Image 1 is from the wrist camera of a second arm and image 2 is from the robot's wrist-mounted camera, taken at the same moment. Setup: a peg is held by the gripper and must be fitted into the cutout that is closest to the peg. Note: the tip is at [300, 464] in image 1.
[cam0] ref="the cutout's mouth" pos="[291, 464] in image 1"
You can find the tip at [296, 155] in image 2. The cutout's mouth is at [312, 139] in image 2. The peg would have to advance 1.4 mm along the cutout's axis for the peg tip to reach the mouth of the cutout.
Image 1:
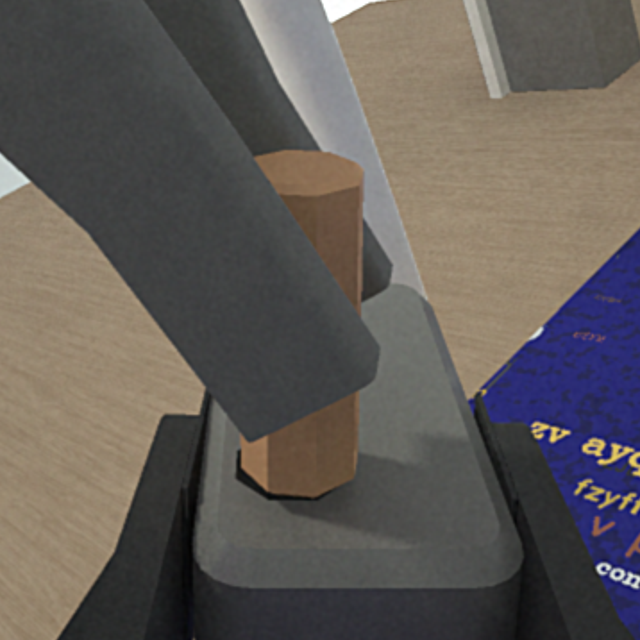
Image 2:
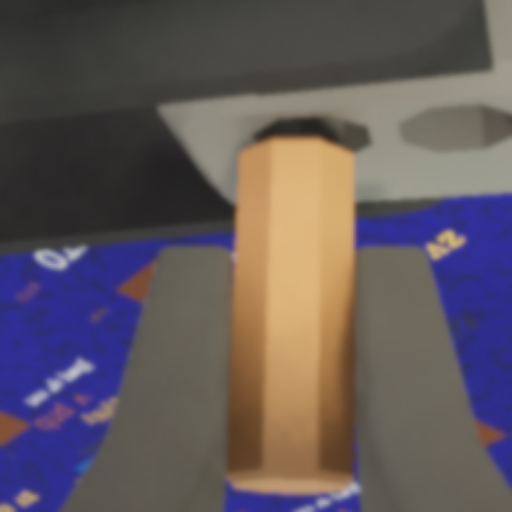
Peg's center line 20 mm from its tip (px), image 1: [300, 294]
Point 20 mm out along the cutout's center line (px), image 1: [294, 297]
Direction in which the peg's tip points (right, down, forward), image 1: [0.01, 0.95, 0.31]
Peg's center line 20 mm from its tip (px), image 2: [292, 343]
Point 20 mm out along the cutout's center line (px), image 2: [314, 327]
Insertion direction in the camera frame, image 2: [0.00, -0.91, 0.42]
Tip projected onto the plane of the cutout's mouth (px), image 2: [296, 144]
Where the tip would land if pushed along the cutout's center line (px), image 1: [300, 475]
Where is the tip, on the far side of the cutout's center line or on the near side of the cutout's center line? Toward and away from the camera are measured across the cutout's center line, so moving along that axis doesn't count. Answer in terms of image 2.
Far side
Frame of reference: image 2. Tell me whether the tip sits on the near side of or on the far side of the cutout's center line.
Far side
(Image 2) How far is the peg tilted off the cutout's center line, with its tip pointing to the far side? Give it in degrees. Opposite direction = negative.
+1
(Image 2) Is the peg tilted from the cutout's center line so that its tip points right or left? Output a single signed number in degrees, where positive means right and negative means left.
+1
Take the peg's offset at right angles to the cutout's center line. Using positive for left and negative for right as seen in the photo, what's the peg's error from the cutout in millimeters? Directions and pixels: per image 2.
+1.7 mm
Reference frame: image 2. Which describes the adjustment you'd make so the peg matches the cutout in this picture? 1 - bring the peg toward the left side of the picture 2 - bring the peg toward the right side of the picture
2
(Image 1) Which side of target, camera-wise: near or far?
Near.
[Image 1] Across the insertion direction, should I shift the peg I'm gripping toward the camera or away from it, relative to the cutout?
I should shift it away from the camera.
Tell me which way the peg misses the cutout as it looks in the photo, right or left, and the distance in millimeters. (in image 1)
Right, 0.9 millimeters
